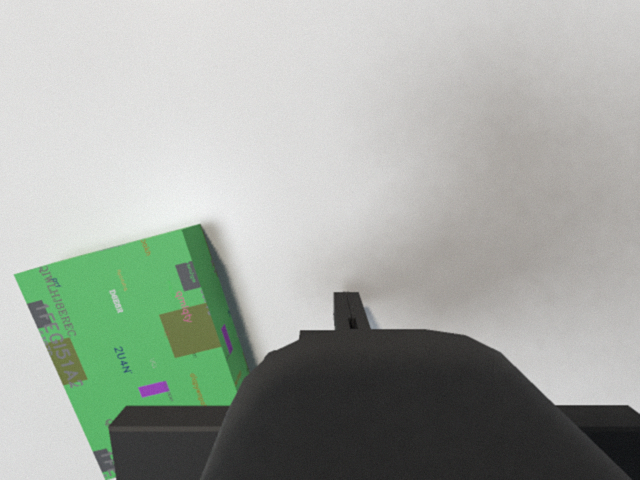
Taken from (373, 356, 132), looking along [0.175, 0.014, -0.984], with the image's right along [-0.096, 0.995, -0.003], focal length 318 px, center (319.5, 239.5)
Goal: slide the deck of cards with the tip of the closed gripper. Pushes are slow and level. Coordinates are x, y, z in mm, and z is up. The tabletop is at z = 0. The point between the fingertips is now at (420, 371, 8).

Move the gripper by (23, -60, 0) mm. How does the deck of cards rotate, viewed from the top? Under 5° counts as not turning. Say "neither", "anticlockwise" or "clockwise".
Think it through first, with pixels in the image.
The push goes from (345, 302) to (196, 341).
In the image, it goes mostly left.
The center of mass is at (152, 352).
The push's line passes through the center of mass.
Pushing left, through the center of mass, slides it with almost no turn.
Answer: neither
